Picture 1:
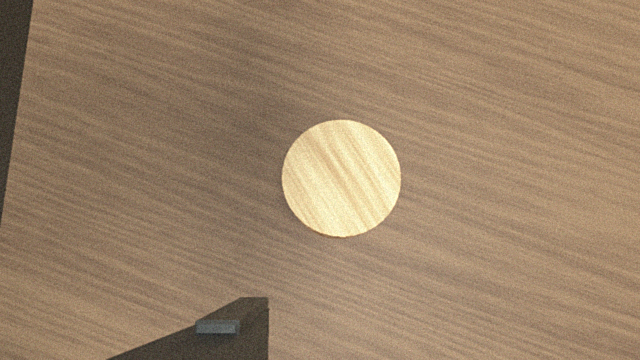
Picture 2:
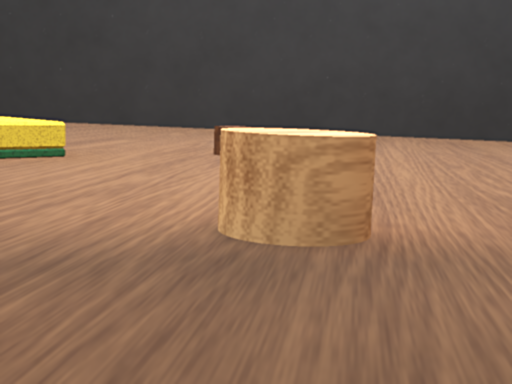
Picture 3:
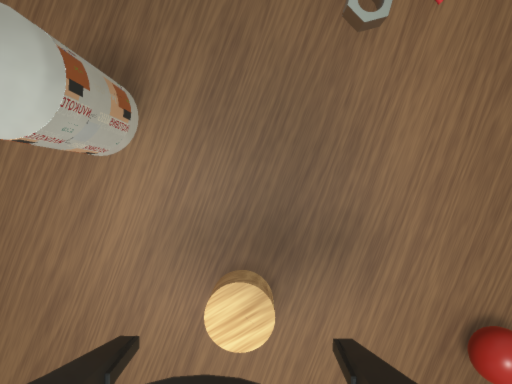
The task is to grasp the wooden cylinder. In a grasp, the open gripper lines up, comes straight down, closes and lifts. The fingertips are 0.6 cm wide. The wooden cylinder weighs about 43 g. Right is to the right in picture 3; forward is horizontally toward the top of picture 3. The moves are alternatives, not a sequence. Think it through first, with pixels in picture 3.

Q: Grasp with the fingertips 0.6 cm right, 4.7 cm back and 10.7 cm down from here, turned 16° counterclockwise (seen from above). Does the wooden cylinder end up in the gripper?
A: Open fingertips: (198, 349) and (306, 320)
Their height above the table: 1.0 cm
Way in: clear.
The fingers overlap it by 2.4 cm from their tips.
They meet a corner or a slope.
That's too steep for friction to hold.
Answer: No.

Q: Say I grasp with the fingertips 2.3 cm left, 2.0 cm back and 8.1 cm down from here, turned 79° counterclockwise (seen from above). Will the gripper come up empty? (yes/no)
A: Open fingertips: (200, 374) and (225, 253)
Their height above the table: 3.6 cm
Way in: clear.
Between the pads: nothing. They close 0.2 cm short of it.
Answer: yes

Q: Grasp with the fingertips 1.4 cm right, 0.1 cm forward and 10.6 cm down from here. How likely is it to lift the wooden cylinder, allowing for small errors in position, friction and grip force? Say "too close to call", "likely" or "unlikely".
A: Open fingertips: (205, 276) and (319, 277)
Their height above the table: 1.1 cm
Way in: clear.
The fingers overlap it by 2.3 cm from their tips.
They only catch its edge, so the first finger pushes it aside.
Answer: unlikely

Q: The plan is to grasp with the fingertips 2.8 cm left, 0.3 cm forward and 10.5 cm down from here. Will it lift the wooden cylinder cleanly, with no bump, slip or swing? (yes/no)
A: Open fingertips: (152, 272) and (266, 274)
Their height above the table: 1.3 cm
Way in: clear.
The fingers overlap it by 2.1 cm from their tips.
They only catch its edge, so the first finger pushes it aside.
Answer: no

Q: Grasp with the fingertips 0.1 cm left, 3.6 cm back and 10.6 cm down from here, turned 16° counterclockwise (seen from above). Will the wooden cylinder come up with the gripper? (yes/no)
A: Open fingertips: (189, 336) and (298, 306)
Their height above the table: 1.1 cm
Way in: clear.
The fingers overlap it by 2.3 cm from their tips.
Width at the pads: 4.7 cm
Once gripped, the pads press on it about 20° from head-on.
Weight: about 43 g
Center of mass: (240, 308), 1.3 cm horizontally from the middle of where it's gripped
The pads can hold that.
Answer: yes

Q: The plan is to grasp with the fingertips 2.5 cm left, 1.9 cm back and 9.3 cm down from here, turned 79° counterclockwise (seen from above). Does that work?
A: Open fingertips: (199, 364) and (223, 248)
Their height above the table: 2.4 cm
Way in: clear.
The fingers overlap it by 1.0 cm from their tips.
They only catch its edge, so the first finger pushes it aside.
Answer: No
